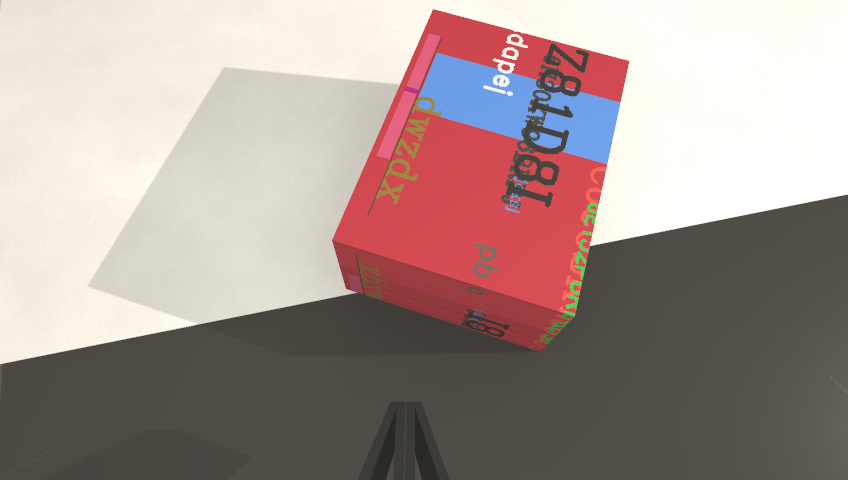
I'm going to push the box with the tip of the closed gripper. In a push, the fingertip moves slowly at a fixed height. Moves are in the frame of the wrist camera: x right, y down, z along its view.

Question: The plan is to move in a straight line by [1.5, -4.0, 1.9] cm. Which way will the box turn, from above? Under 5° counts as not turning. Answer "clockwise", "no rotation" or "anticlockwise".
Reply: no rotation

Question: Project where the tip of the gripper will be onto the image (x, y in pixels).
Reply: [461, 254]

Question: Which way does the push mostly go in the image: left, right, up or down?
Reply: up

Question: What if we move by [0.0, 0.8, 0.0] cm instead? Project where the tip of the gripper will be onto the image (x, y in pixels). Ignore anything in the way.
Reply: [405, 453]
